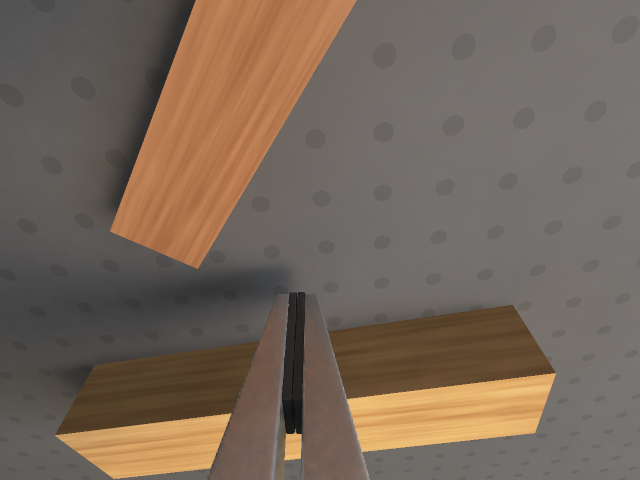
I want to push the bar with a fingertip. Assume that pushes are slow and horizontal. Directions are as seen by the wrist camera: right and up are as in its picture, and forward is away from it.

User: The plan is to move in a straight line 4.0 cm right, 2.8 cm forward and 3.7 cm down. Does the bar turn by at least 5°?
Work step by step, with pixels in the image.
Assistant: The push goes from (298, 310) to (397, 385).
In the image, it goes mostly right.
The center of mass is at (301, 397).
The push's line passes above the center of mass.
Pushing right, above the center of mass, turns it clockwise.
Answer: Yes
